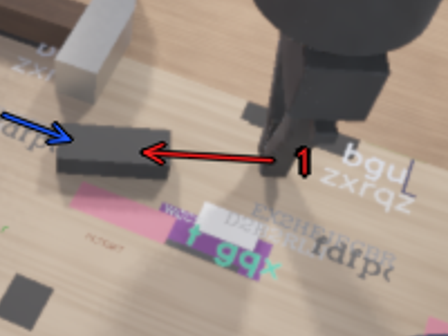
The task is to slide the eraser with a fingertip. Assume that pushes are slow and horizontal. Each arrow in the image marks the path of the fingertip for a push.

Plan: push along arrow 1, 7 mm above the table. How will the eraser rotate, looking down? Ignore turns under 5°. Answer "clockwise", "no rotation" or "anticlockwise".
no rotation
